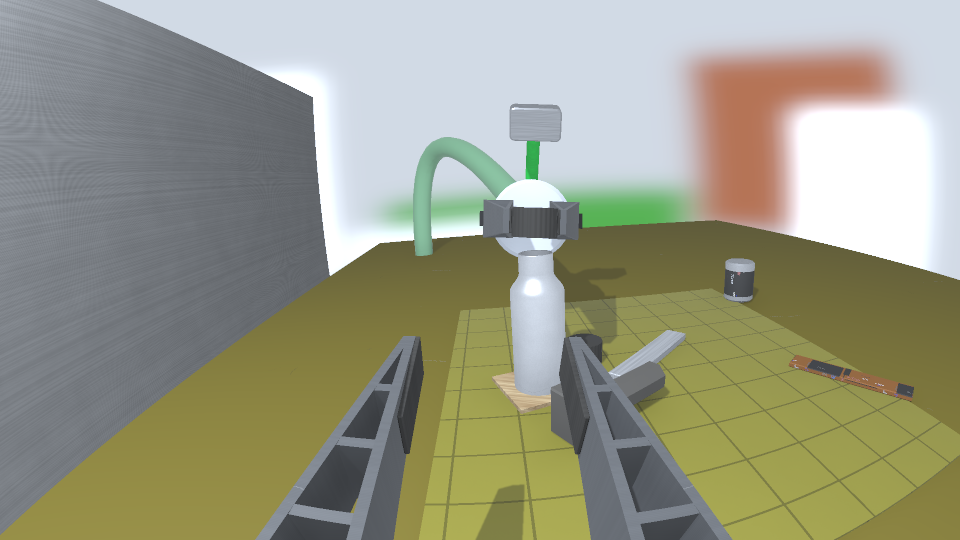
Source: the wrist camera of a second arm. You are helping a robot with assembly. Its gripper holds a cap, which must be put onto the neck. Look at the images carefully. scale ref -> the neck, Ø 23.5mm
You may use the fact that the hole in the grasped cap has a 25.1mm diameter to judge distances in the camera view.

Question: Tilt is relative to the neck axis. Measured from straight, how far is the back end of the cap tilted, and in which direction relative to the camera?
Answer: 5.0°, away from the camera
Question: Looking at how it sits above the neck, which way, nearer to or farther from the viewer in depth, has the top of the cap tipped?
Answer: Away from the viewer
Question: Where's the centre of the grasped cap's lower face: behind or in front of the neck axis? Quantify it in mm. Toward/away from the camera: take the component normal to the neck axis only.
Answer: Unclear from this view: somewhere between 5.0 mm in front and 11.0 mm behind. A closer look or another angle would help.
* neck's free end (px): x=535, y=252
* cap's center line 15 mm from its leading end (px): x=534, y=214
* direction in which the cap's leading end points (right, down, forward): [-0.02, 0.99, 0.12]
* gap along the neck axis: 10.6 mm
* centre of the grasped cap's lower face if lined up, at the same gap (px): x=534, y=237
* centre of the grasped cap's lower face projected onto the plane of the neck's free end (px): x=535, y=252
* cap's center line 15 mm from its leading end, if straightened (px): x=533, y=214
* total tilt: 6.9 degrees
